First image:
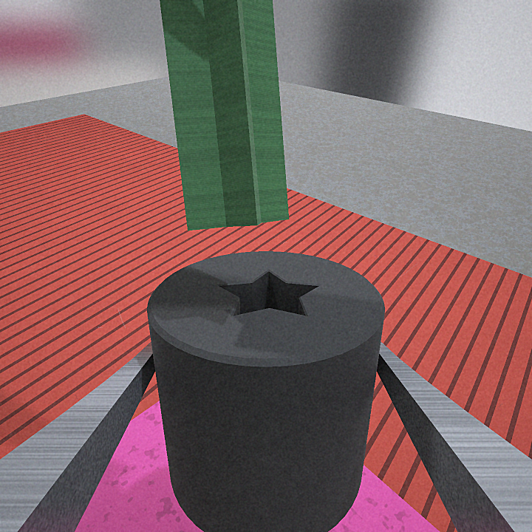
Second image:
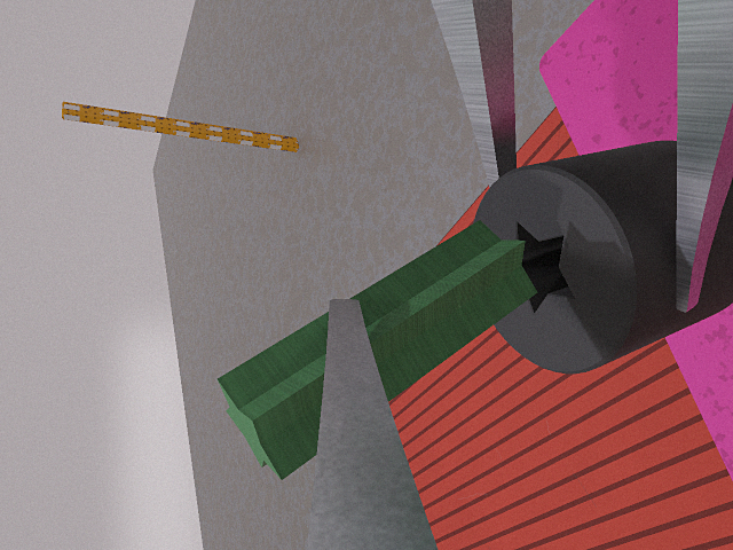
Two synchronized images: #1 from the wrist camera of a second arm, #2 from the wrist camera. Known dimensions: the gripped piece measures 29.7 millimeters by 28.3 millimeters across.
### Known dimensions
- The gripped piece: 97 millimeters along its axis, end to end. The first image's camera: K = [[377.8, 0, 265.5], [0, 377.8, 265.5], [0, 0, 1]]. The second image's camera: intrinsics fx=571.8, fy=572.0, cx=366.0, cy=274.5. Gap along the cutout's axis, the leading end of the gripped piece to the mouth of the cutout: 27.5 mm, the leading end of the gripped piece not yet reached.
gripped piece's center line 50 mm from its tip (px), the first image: (216, 33)
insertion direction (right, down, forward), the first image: [0.00, 0.92, 0.39]

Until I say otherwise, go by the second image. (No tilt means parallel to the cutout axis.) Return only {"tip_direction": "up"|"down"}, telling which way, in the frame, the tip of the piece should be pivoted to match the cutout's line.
{"tip_direction": "down"}
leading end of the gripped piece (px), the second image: (501, 261)
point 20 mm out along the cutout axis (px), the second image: (496, 280)
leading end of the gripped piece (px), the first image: (235, 224)
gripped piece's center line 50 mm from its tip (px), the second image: (386, 338)
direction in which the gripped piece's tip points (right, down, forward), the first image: [0.09, 0.98, 0.17]

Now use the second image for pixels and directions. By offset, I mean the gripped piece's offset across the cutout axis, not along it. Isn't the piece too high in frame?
Yes

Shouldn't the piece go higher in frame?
No

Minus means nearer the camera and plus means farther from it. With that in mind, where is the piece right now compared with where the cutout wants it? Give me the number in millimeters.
-14 mm

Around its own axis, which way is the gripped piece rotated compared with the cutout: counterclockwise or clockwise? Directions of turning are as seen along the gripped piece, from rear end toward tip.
clockwise

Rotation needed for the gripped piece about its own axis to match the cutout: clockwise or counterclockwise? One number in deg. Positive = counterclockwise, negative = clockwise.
10
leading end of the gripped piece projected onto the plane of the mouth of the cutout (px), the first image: (237, 309)
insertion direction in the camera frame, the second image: [0.85, -0.23, 0.47]
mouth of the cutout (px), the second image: (536, 268)
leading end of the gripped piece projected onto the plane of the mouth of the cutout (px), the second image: (559, 244)
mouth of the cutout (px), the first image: (269, 292)
